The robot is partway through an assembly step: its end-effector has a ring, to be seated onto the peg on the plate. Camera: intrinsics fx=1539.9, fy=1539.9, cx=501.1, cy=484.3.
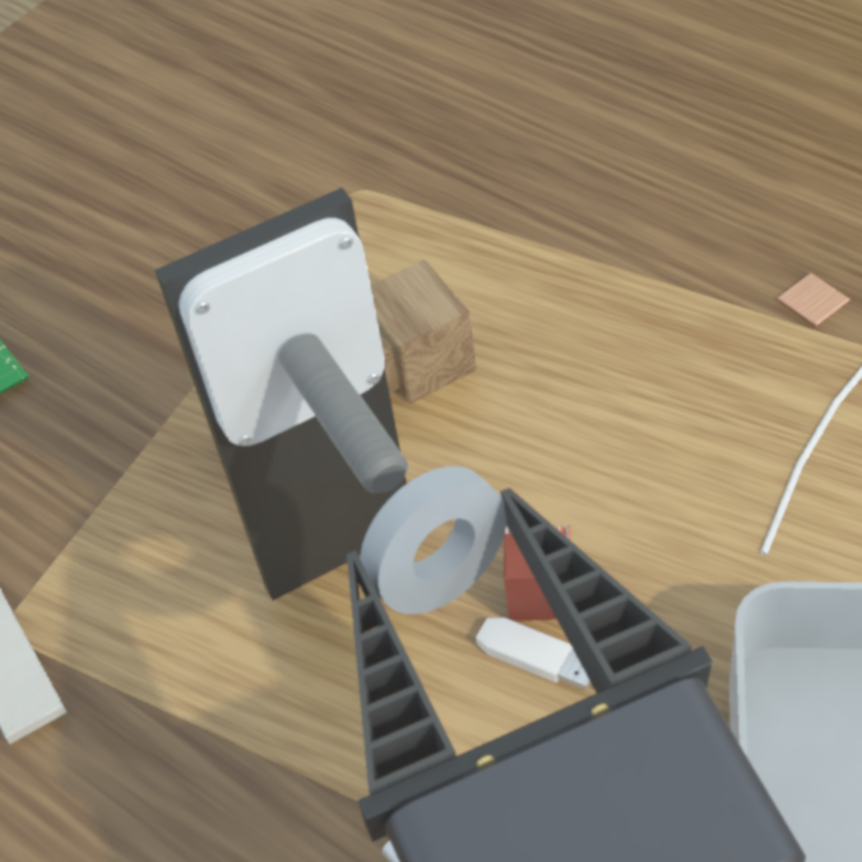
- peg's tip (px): (388, 479)
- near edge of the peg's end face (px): (382, 470)
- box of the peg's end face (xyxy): [372, 465, 405, 492]
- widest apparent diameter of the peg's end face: 37 px
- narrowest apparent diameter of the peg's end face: 21 px
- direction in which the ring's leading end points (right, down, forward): [-0.60, -0.54, 0.59]
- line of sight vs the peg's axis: 54.6 degrees
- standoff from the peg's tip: 23.4 mm
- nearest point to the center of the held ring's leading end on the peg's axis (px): (425, 531)
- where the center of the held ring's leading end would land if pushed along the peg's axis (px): (388, 478)

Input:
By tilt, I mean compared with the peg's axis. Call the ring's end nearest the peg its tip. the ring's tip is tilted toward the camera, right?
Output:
no

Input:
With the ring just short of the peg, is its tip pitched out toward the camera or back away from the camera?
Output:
Back away from the camera

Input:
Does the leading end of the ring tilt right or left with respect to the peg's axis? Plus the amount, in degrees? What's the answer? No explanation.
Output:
8.8 degrees left

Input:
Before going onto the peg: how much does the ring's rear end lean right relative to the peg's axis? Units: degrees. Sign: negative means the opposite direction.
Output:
+8.8
